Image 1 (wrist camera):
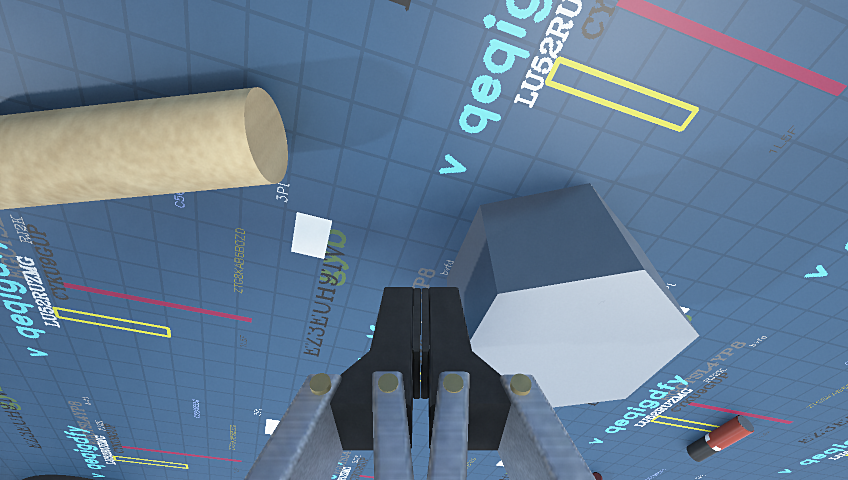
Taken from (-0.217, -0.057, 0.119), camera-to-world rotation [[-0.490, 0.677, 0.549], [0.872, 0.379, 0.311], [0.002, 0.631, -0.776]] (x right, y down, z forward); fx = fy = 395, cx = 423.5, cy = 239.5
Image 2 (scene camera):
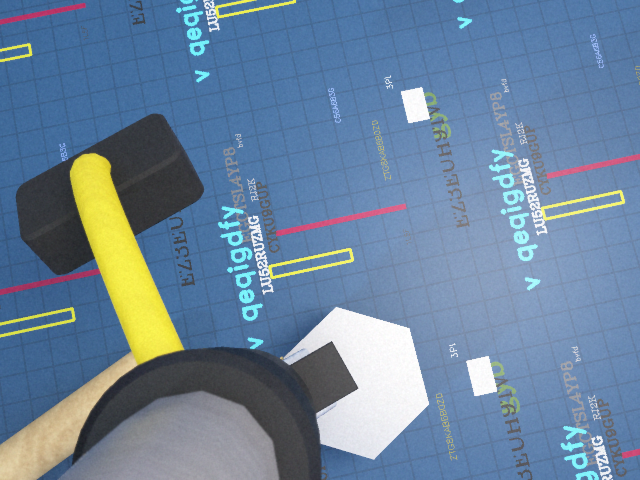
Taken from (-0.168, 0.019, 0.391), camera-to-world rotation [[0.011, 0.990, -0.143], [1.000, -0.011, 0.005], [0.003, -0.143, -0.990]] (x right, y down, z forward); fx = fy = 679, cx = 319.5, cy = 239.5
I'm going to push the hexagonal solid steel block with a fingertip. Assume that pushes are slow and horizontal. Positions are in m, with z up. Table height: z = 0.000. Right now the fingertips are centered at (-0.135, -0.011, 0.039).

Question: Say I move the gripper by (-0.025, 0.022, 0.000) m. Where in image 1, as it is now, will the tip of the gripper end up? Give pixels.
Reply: (529, 290)

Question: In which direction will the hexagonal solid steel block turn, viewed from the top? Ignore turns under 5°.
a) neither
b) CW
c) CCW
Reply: b

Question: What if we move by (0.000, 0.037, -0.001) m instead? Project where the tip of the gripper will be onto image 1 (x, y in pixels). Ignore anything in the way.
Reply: (516, 346)

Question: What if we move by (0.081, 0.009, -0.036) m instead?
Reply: (358, 356)

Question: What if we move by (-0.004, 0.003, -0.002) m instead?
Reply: (436, 304)

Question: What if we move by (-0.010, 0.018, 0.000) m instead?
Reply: (487, 315)
